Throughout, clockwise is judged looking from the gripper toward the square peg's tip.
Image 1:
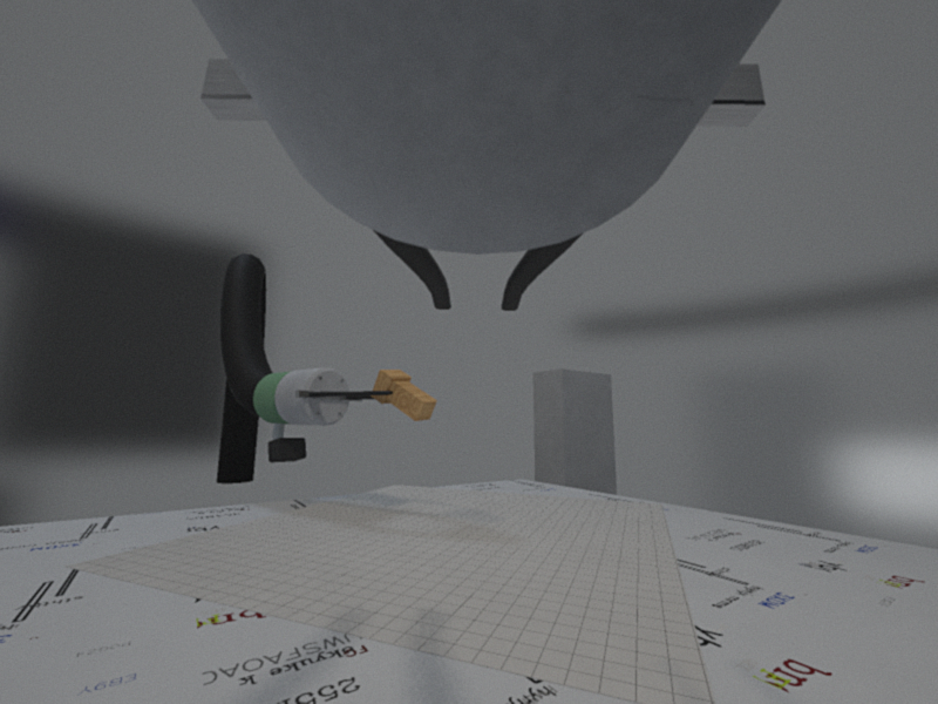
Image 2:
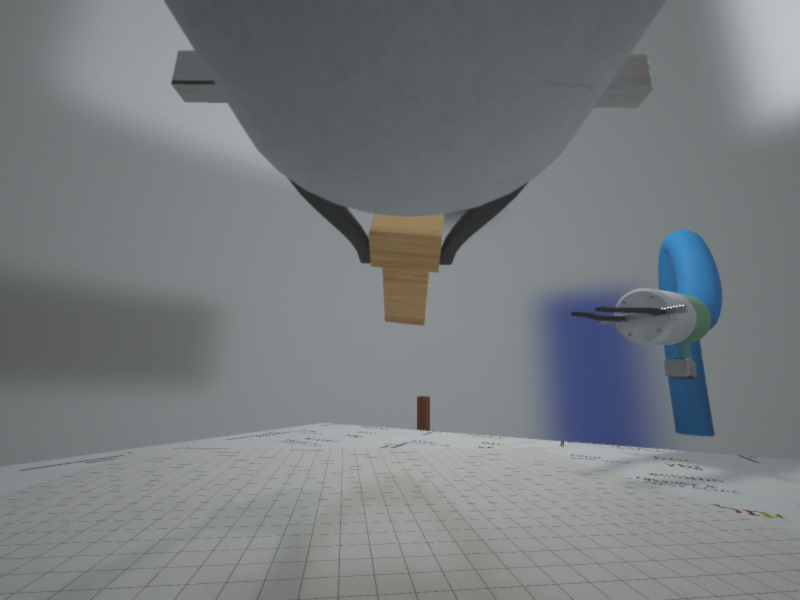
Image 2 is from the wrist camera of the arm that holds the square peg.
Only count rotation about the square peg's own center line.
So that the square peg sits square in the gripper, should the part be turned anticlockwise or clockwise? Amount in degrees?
6 deg anticlockwise
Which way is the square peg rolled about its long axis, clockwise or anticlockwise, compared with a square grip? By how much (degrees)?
6 deg clockwise
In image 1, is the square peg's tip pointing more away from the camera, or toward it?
toward
